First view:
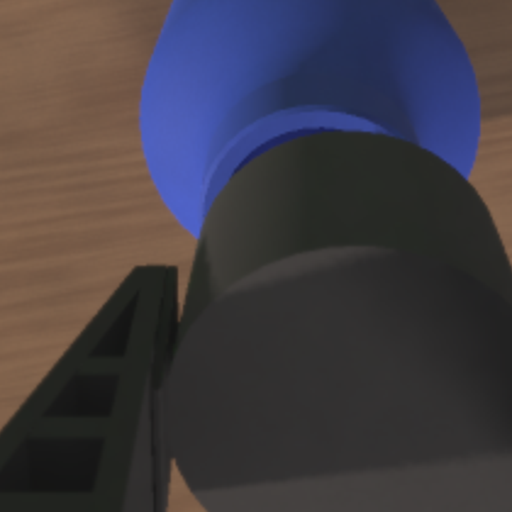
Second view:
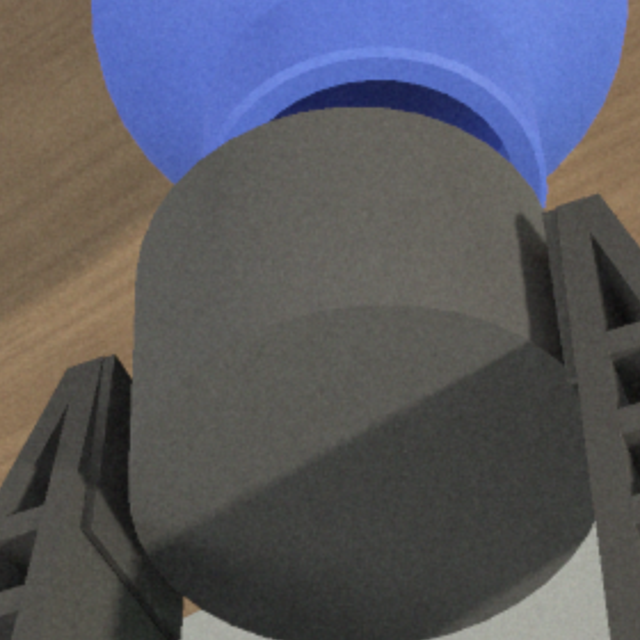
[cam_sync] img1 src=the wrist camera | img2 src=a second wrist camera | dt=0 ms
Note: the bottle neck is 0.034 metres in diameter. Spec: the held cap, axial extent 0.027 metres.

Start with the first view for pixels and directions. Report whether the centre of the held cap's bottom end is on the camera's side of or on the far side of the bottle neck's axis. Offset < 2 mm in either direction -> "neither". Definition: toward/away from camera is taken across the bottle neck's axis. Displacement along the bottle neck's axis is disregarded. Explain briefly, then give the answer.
The first view: leading end at [347, 270], bottle neck at [318, 218]
The second view: leading end at [347, 286], bottle neck at [374, 203]
Let g be the gap along the axis, d the offset away from the first view's camera, and s the offset to the right in the first view
s ≈ 3.0 mm
In the first view it looks 6.7 mm out along the axis: 0.48 g + 0.87 d - 0.02 s = 6.7
In the second view it looks 7.5 mm out along the axis: 0.59 g - 0.73 d + 0.35 s = 7.5
Solving: g = 12.2 mm, d = 1.0 mm
Final answer: neither
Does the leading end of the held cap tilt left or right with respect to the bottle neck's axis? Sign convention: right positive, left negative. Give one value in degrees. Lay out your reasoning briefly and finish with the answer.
Leading end at [347, 270]
20 mm back along its center line: [355, 372]
If it were straight, that would be at [362, 373]
The difference has a component of 6.7 px left
At about 9.36 px/mm, that's 6.7 / 9.36 = 0.7 mm
Its tail end leans asin(0.7 / 20) = 2° that way, so its leading end points right
Final answer: 2
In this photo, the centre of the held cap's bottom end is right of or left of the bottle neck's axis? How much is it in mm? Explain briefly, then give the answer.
Leading end at [347, 270], bottle neck at [318, 218]
Gap along the axis ≈ 12.2 mm
Pushed straight on, it lands at [340, 223]
Its miss has a component of 21.2 px right
Scale that way ≈ 7.13 px/mm
Offset = 21.2 / 7.13 = 3.0 mm
Final answer: Right, 3.0 mm
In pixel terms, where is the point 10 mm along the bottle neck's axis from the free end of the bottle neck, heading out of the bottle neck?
[322, 257]
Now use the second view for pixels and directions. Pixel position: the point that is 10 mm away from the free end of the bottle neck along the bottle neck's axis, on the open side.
[379, 266]
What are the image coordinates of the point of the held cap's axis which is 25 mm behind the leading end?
[368, 473]
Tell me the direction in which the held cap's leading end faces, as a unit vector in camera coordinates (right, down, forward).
[-0.08, -0.69, 0.72]
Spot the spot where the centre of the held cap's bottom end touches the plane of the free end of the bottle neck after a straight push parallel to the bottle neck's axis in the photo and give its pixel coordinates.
[343, 209]
